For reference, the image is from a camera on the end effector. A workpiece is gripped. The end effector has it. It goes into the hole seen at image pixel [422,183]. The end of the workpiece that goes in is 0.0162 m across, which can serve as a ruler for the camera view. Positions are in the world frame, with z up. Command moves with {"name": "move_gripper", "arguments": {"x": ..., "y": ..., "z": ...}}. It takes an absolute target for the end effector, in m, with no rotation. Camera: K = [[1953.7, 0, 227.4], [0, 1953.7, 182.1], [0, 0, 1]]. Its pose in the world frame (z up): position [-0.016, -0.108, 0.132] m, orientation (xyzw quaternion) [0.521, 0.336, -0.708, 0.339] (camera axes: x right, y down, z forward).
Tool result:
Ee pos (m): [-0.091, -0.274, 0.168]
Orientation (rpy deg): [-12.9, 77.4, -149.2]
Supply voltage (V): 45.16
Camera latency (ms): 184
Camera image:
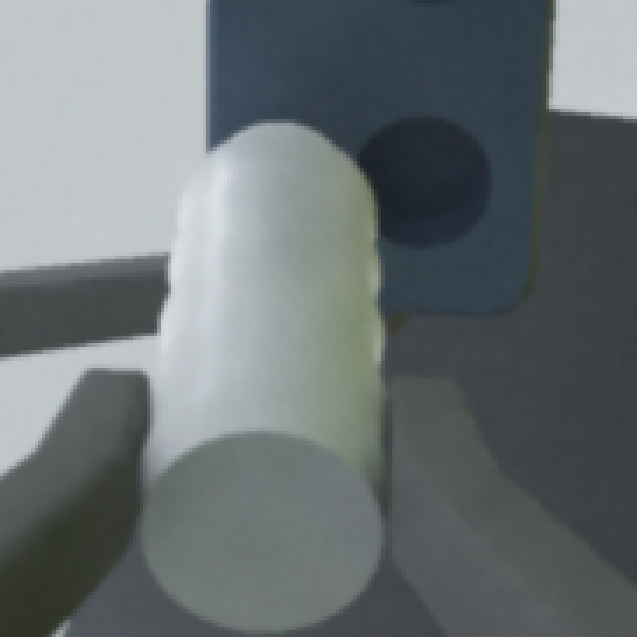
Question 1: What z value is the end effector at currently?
0.168
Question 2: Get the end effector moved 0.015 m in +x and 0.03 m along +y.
{"name": "move_gripper", "arguments": {"x": -0.076, "y": -0.244, "z": 0.168}}
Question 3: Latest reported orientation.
[-12.9, 77.4, -149.2]
